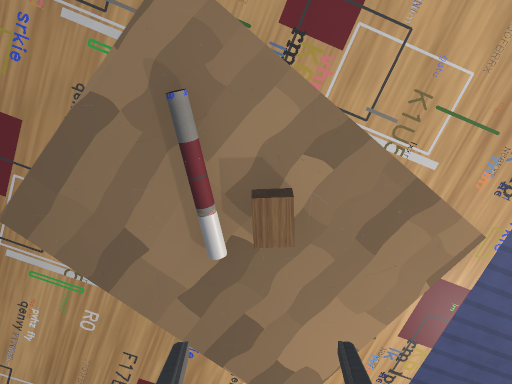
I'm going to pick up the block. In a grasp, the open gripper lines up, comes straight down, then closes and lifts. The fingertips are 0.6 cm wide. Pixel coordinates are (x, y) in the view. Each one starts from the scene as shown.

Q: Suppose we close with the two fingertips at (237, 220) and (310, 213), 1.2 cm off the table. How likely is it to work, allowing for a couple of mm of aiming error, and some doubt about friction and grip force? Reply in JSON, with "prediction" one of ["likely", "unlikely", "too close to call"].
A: {"prediction": "likely"}

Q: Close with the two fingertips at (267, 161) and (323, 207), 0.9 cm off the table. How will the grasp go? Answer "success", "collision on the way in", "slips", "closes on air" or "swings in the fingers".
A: closes on air

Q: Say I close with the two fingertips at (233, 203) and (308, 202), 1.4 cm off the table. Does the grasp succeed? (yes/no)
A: yes

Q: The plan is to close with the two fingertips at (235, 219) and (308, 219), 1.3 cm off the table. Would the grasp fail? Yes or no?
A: No

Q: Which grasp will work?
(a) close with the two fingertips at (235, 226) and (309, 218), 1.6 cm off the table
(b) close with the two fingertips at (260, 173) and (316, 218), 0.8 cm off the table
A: (a)

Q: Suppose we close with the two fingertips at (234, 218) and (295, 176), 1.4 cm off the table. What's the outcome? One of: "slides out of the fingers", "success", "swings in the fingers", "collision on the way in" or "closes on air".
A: slides out of the fingers

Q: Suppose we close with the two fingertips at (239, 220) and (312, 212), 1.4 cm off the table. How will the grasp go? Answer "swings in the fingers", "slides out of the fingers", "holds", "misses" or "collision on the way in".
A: holds

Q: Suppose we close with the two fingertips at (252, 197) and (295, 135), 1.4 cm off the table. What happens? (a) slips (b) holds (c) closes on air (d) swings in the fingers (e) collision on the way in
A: e

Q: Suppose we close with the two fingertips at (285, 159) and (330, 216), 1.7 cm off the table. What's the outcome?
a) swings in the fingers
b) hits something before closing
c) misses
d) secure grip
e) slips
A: c

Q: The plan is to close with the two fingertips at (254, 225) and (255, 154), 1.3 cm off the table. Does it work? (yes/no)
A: no

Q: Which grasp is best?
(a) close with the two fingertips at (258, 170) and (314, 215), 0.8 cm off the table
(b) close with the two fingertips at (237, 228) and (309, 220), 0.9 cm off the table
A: (b)
